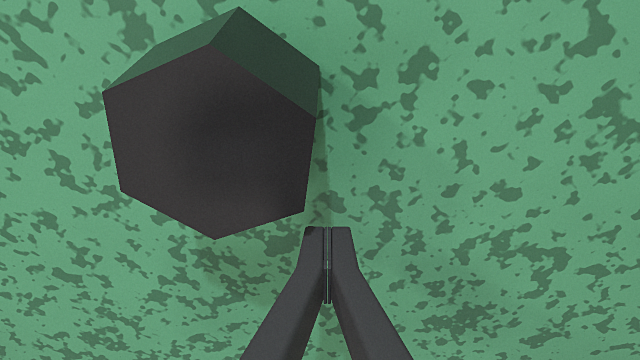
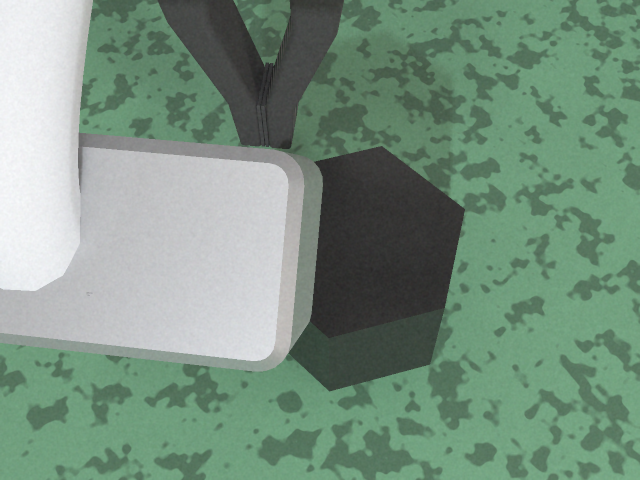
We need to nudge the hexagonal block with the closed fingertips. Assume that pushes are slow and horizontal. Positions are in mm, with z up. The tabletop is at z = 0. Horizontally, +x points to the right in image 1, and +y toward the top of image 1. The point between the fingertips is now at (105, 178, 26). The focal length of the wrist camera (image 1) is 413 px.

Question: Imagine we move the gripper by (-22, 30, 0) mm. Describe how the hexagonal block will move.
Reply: It slides along with almost no turn.

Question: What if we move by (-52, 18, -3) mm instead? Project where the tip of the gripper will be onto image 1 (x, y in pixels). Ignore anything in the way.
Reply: (175, 196)

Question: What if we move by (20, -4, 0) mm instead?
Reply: (383, 253)
